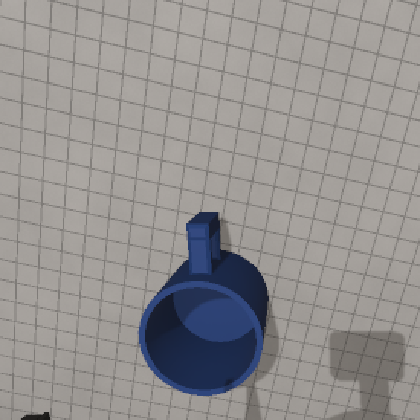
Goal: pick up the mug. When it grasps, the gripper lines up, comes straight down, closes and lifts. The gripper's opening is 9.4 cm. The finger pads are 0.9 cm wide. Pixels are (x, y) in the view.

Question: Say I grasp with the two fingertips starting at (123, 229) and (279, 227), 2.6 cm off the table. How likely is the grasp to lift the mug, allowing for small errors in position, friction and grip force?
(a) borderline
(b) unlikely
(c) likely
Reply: c
